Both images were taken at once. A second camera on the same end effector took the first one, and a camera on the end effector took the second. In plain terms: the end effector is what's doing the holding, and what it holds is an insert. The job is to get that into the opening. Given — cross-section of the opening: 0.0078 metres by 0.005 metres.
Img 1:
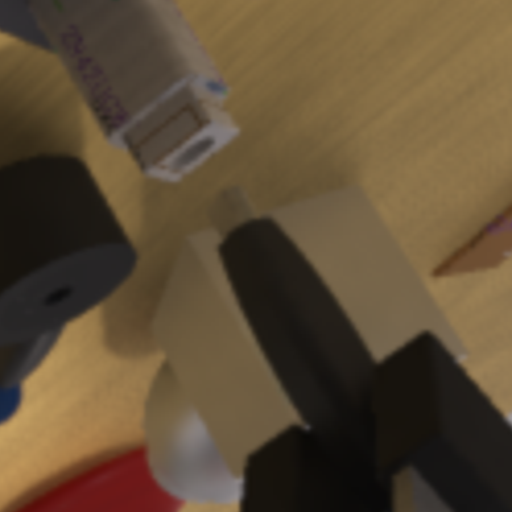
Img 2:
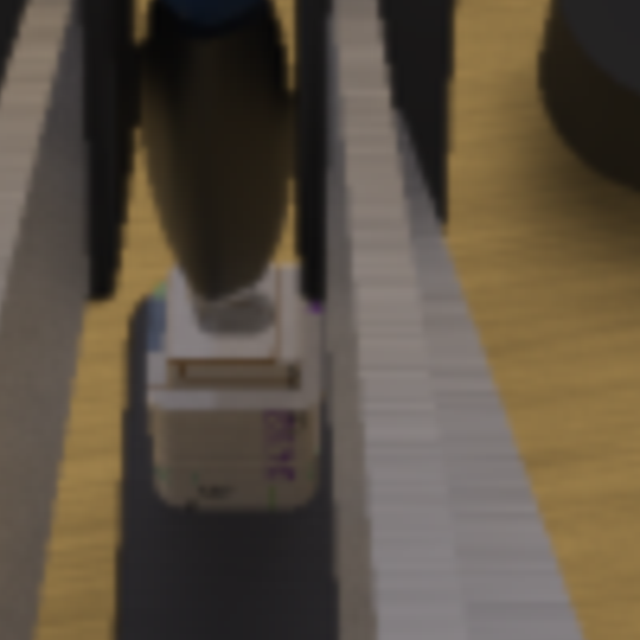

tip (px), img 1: [224, 199]
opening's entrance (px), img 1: [192, 153]
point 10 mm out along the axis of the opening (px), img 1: [226, 209]
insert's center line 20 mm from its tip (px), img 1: [295, 317]
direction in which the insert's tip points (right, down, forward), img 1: [-0.51, -0.79, 0.34]
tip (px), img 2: [222, 285]
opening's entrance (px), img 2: [234, 312]
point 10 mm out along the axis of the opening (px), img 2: [233, 265]
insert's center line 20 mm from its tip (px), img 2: [218, 180]
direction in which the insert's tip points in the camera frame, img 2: [-0.02, 0.54, 0.84]
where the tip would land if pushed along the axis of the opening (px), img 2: [223, 328]
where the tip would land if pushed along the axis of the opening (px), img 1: [192, 147]

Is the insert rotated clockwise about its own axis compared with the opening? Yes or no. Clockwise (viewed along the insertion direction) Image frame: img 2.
no

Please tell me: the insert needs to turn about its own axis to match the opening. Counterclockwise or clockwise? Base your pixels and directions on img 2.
clockwise

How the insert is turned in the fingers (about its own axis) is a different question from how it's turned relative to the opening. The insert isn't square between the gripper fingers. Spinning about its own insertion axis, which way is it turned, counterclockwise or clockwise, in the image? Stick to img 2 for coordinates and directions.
counterclockwise

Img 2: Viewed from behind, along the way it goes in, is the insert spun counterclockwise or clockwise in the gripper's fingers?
counterclockwise

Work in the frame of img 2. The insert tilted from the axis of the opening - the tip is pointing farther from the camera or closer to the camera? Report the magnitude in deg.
0 degrees

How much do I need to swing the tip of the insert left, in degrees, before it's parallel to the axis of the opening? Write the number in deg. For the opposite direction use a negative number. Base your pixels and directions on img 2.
0
